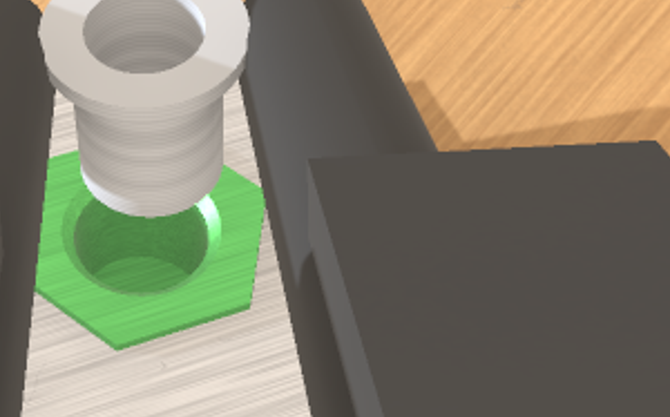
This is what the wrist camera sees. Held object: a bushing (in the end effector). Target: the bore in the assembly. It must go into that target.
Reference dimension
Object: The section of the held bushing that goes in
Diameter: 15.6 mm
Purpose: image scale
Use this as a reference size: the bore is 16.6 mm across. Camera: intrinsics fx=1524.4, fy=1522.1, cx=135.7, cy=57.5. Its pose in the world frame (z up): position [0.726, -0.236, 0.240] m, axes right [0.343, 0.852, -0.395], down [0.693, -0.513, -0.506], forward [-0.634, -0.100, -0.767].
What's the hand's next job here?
Swing the bushing's rear end 2.4° to the right, pivoting on its leading end. Move the bushing 1.1 mm to the left and 6.1 mm further from the camera. Then push it straight in.

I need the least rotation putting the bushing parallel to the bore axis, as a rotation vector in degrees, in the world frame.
[-2, 2, -1]

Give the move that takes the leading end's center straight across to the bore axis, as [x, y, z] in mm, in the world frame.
[-6.1, 1.0, -0.4]

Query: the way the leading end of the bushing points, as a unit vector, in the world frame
[0.03, -0.39, -0.92]

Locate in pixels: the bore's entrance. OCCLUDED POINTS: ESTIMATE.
(141, 228)

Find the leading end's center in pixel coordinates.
(151, 160)

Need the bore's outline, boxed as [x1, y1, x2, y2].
[73, 175, 209, 285]

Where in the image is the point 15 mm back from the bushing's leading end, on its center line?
(146, 66)

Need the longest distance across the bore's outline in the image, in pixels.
136 px

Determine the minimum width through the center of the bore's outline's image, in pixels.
110 px

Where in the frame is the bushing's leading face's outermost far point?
(151, 106)

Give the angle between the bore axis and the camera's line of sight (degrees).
36.0°

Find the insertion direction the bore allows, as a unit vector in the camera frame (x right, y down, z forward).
[0.00, 0.67, 0.74]

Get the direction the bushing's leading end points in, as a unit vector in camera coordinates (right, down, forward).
[0.04, 0.69, 0.73]

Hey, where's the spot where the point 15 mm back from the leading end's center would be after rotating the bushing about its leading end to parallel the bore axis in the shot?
(152, 68)

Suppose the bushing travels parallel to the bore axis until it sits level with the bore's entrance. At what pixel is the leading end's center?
(150, 270)

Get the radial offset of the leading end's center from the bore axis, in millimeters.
6.2 mm
